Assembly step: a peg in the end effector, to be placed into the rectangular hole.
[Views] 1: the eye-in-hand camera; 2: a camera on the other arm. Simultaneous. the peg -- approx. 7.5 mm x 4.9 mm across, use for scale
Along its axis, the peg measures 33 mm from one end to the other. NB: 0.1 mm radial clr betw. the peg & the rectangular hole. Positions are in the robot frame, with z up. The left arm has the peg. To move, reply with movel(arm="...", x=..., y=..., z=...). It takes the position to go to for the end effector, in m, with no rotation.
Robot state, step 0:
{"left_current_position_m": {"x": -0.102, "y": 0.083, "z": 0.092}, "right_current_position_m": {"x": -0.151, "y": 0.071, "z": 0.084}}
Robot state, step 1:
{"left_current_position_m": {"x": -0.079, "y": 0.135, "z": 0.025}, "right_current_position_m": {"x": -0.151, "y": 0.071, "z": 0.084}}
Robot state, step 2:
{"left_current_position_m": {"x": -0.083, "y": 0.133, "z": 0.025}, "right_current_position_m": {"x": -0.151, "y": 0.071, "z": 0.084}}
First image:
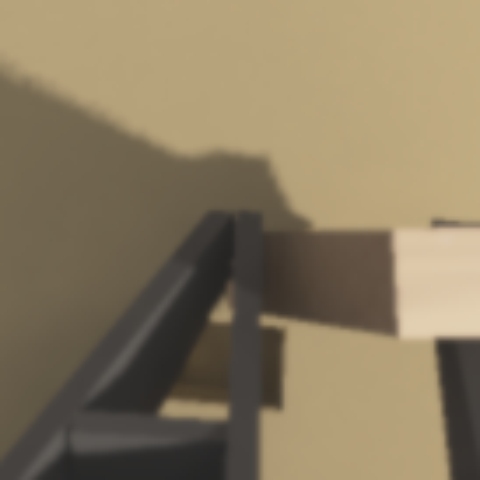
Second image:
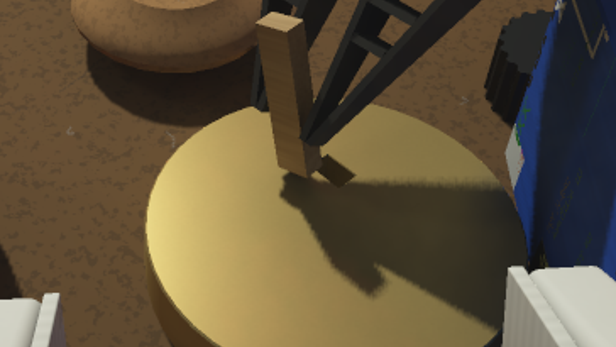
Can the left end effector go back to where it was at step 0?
movel(arm="left", x=-0.102, y=0.083, z=0.092)
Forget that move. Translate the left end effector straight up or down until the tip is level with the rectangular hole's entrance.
movel(arm="left", x=-0.083, y=0.133, z=0.022)
